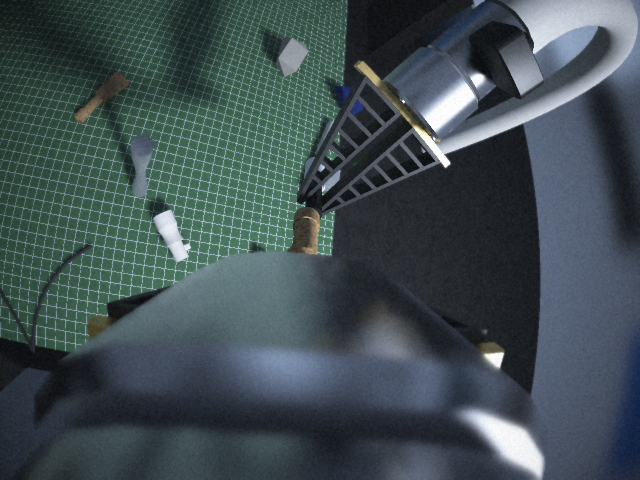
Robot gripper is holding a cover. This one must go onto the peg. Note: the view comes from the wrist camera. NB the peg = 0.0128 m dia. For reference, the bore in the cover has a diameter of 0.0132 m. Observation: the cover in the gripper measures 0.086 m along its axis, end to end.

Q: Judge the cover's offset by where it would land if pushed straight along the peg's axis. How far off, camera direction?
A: 2.6 mm too close to the camera.

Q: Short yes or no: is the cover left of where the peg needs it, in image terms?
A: Yes

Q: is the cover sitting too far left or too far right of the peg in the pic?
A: too far left
